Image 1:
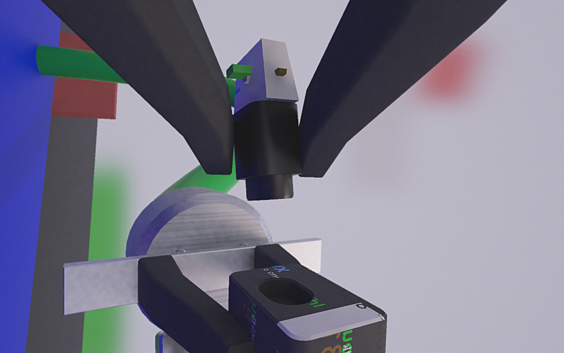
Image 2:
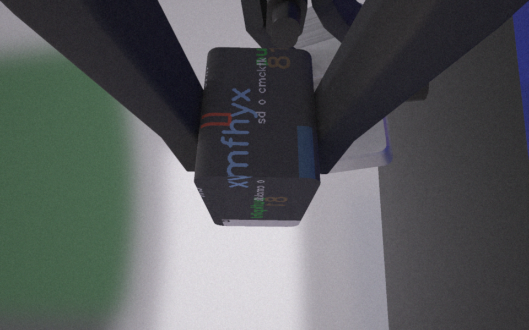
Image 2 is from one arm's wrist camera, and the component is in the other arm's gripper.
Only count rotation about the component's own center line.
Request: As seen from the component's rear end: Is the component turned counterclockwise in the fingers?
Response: yes
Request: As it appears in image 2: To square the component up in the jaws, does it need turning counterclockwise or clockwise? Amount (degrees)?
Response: counterclockwise, 26 degrees
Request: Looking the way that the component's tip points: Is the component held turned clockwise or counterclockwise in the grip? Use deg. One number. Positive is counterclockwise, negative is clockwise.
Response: 26
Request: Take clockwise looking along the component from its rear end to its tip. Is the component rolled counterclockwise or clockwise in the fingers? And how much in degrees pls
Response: counterclockwise, 26 degrees
